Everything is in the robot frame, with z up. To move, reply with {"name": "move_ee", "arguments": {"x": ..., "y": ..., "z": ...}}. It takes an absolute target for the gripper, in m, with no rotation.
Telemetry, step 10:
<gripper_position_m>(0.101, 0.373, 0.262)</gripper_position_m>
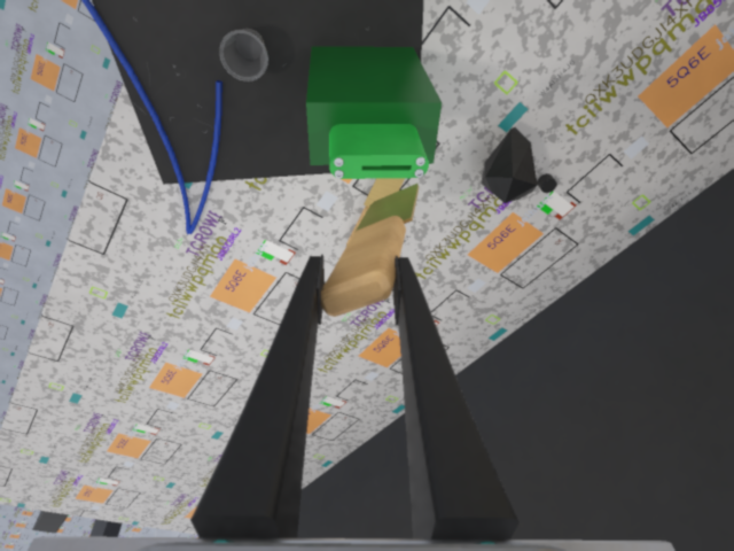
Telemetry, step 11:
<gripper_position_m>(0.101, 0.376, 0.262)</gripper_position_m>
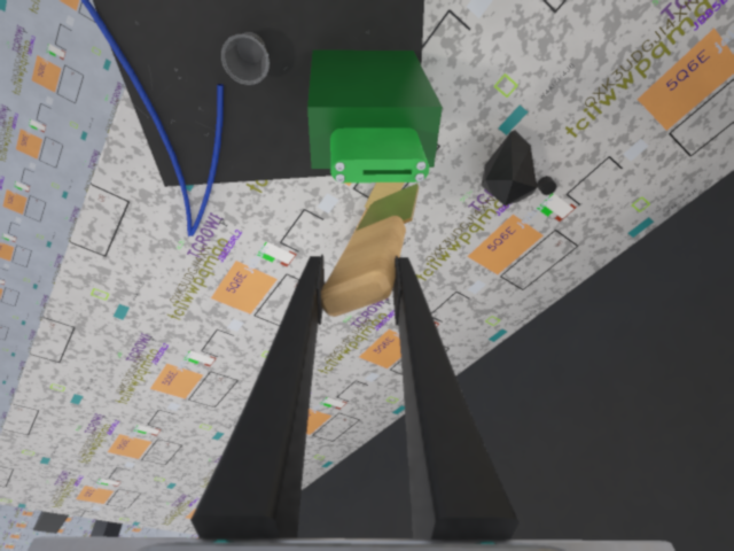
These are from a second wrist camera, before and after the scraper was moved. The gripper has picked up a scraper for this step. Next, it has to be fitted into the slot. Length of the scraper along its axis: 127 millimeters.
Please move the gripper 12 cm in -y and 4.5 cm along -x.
{"name": "move_ee", "arguments": {"x": 0.056, "y": 0.256, "z": 0.262}}

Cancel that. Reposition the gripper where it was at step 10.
{"name": "move_ee", "arguments": {"x": 0.101, "y": 0.373, "z": 0.262}}
